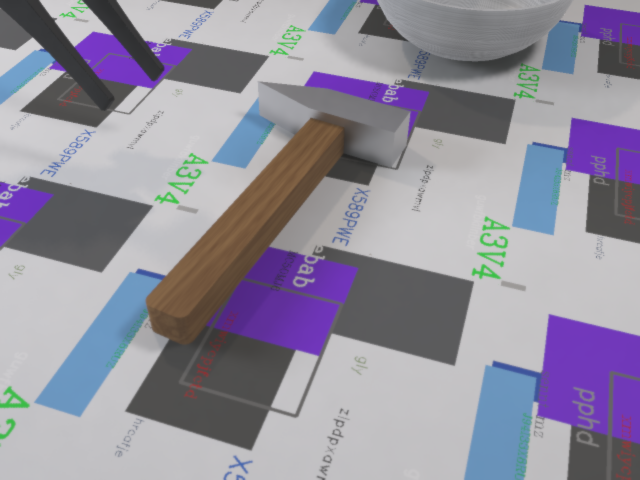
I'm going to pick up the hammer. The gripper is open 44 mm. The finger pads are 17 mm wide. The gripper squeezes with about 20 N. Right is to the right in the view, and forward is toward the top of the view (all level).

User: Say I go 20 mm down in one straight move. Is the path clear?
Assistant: Yes.
